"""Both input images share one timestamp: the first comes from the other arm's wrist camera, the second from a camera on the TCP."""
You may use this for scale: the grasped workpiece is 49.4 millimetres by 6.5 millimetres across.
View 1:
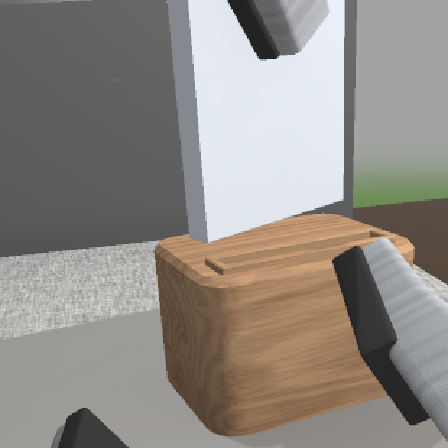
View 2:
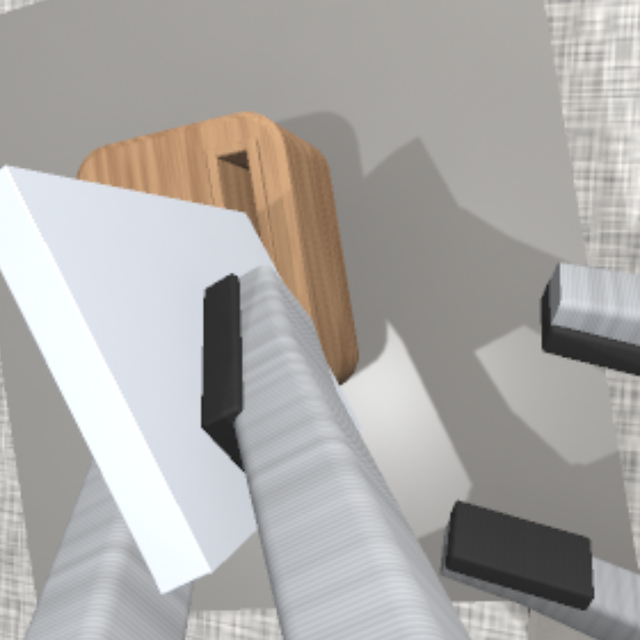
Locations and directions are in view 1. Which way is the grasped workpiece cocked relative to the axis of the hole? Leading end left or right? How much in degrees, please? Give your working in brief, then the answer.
Leading end at (272, 218)
30 mm back along its center line: (267, 91)
If it were straight, that would be at (268, 91)
The difference has a component of 1.5 px left
At about 4.29 px/mm, that's 1.5 / 4.29 = 0.3 mm
Its rear end leans asin(0.3 / 30) = 1° that way, so its leading end points right
Answer: right, 1°
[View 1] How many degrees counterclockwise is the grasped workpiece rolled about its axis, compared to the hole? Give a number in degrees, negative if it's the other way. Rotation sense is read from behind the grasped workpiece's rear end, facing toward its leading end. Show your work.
Across its leading end, its midline runs from (263, 216) to (281, 220)
Matched to the hole, that would run from (266, 215) to (278, 220)
So it's rolled about 20° counterclockwise
Answer: 20
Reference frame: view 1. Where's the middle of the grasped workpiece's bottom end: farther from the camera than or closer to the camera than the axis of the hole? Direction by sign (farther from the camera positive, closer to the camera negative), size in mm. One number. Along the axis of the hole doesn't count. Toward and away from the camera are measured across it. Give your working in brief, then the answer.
View 1: leading end at (272, 218), hole at (302, 246)
View 2: leading end at (289, 326), hole at (248, 265)
Let g be the gap along the axis, d the offset away from view 1's camera, and s the offset to the right in view 1
s ≈ -7.8 mm
In view 1 it looks 7.1 mm out along the axis: 0.96 g + 0.27 d + 0.01 s = 7.1
In view 2 it looks -9.1 mm out along the axis: 0.31 g + 0.92 d - 0.25 s = -9.1
Solving: g = 12.0 mm, d = -16.1 mm
Answer: -16.1
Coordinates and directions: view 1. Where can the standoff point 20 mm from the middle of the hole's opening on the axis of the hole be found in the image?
(301, 173)
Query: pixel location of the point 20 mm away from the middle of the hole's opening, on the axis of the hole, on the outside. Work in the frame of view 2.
(216, 263)
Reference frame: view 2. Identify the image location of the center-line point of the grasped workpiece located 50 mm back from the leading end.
(201, 347)
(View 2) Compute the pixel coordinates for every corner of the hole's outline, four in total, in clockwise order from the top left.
(215, 157), (245, 150), (281, 375), (250, 379)
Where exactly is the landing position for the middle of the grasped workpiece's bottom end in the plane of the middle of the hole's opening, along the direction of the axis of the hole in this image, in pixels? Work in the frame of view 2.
(304, 323)
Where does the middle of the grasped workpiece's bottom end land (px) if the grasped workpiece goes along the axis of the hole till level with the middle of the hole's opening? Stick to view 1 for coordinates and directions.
(273, 263)
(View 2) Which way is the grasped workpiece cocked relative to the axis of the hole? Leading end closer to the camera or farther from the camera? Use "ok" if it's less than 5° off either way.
ok
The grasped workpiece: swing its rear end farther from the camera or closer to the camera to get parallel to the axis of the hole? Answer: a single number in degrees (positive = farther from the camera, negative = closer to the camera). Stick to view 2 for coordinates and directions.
0
